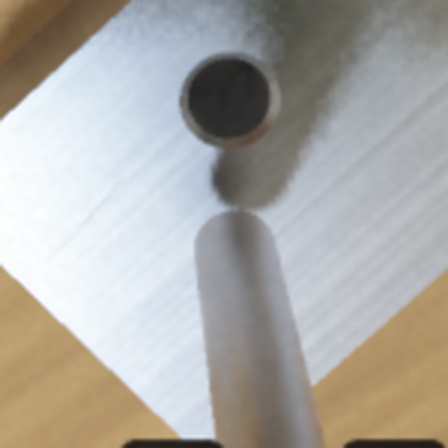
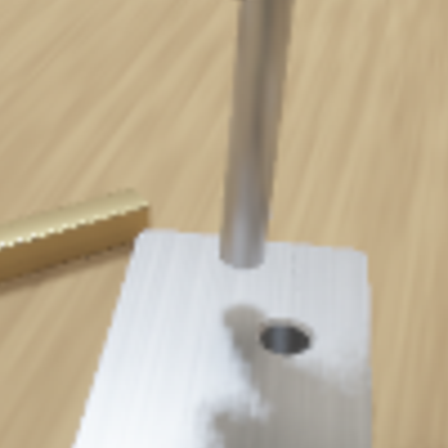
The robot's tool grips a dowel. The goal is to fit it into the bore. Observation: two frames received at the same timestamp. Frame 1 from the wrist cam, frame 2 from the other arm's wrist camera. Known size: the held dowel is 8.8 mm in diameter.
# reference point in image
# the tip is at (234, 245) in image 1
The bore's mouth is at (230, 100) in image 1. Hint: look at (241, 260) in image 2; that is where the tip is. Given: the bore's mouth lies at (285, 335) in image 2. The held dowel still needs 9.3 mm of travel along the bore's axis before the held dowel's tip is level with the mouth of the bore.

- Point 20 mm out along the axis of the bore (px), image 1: (252, 156)
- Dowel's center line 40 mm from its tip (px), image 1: (267, 429)
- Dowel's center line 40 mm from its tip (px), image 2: (262, 50)
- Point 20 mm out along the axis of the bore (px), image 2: (295, 245)
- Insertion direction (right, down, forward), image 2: [-0.08, 0.77, 0.64]
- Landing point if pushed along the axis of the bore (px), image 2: (238, 300)
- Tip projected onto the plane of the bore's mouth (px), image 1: (224, 215)

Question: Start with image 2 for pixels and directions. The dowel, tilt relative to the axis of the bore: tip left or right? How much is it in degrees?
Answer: Left, 1 degree

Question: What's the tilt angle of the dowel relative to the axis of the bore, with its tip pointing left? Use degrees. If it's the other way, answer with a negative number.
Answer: 1

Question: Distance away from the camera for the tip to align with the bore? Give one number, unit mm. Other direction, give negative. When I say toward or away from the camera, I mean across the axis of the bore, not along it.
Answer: -9.6

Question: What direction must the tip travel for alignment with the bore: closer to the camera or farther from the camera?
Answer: Closer

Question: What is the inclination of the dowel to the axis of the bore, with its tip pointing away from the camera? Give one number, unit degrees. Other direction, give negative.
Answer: -3

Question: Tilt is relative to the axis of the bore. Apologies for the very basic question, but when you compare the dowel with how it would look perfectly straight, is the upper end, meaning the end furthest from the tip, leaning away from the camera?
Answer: Yes
